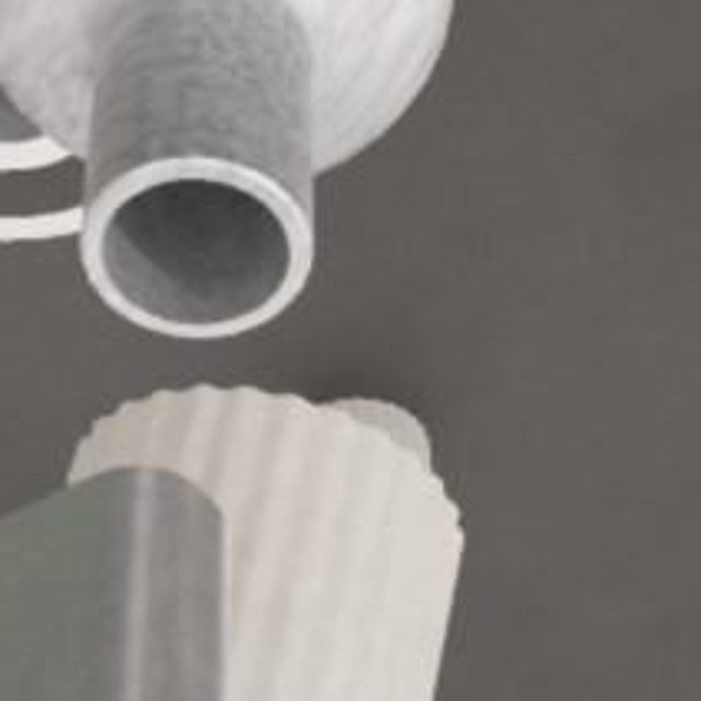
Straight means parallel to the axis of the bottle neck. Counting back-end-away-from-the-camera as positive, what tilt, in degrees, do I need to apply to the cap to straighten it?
-8 degrees
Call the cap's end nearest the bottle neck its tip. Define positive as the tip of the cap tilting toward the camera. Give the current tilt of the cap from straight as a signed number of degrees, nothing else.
8
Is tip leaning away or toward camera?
toward
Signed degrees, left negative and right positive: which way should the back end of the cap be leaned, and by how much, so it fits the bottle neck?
+10°
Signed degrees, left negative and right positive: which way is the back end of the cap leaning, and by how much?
-10°
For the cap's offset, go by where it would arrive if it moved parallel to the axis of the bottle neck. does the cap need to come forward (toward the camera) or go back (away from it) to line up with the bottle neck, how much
back, 3.3 mm
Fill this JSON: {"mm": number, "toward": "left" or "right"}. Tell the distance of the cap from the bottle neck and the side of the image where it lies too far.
{"mm": 4.1, "toward": "right"}
